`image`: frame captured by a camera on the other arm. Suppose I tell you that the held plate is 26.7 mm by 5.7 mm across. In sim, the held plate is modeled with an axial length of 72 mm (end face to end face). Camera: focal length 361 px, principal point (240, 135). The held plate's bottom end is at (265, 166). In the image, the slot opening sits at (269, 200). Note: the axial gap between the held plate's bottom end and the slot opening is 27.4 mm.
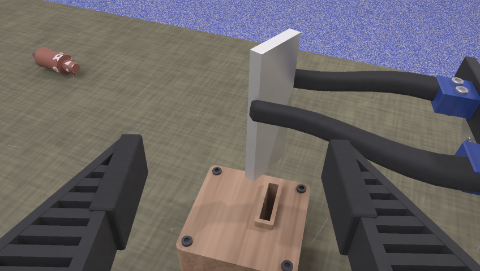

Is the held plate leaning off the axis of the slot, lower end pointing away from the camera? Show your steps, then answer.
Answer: If it were straight, the held plate would be seen about 43° from end-on
It's seen about 45° from end-on
Its top leans 45 - 43 = 2° away from the camera, so its lower end points towards the camera
Answer: no
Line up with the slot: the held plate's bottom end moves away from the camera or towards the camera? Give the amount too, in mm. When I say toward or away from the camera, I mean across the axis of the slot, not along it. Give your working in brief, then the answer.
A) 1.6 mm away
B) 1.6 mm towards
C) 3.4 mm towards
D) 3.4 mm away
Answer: Lower end at (265, 166), slot at (269, 200)
Gap along the axis ≈ 27.4 mm
Pushed straight in, it lands at (262, 198)
Its miss has a component of 2.2 px away from the camera
Scale that way ≈ 1.37 px/mm
Offset = 2.2 / 1.37 = 1.6 mm
Answer: B
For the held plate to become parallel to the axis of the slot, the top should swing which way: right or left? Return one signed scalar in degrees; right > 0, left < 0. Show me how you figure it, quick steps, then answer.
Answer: Lower end at (265, 166)
50 mm back along its center line: (272, 86)
If it were straight, that would be at (271, 88)
The difference has a component of 0.7 px right
At about 2.26 px/mm, that's 0.7 / 2.26 = 0.3 mm
Its top leans asin(0.3 / 50) = 0° that way
Answer: 0
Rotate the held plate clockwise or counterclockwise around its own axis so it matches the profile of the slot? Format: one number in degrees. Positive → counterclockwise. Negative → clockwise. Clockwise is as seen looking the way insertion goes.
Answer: 26
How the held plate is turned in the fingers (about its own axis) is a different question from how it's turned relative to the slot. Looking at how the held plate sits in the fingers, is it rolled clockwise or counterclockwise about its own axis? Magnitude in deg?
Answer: clockwise, 29°
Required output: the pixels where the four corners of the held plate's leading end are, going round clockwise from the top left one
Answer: (244, 177), (275, 151), (283, 155), (253, 182)
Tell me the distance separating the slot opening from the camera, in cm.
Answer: 21.4 cm
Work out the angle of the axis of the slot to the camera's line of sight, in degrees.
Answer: 38°
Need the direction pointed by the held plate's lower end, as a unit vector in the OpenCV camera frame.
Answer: [-0.02, 0.76, 0.65]
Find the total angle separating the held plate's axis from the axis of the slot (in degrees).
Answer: 2°
